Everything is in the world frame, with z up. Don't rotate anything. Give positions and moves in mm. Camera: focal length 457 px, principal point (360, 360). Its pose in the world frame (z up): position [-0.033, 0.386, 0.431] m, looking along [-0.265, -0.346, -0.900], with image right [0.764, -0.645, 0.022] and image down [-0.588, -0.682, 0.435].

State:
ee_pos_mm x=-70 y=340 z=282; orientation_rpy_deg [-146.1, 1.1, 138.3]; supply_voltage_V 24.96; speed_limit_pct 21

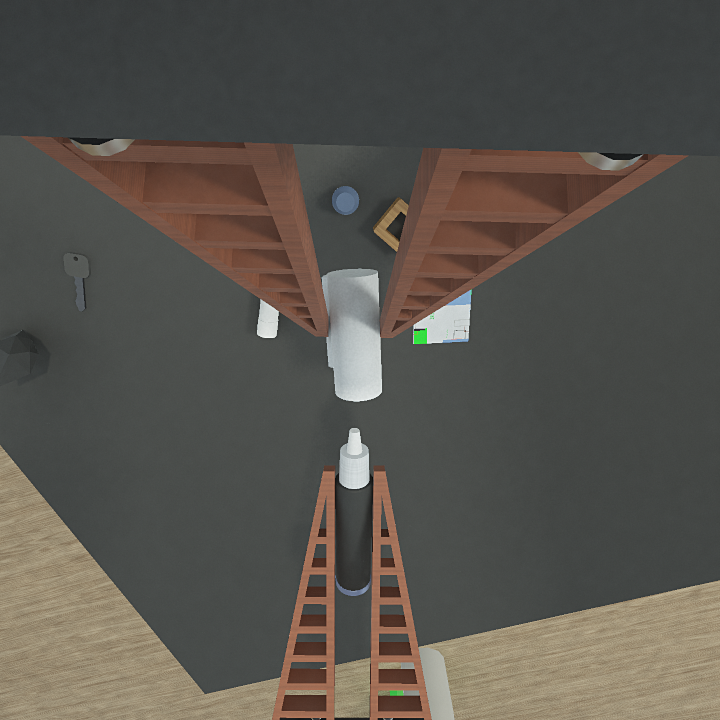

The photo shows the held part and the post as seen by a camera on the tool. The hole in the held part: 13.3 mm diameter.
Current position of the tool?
x=-70 y=340 z=282

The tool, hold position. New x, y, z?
x=-70 y=340 z=282

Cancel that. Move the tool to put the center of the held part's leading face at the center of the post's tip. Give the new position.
x=-84 y=326 z=278

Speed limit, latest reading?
21%
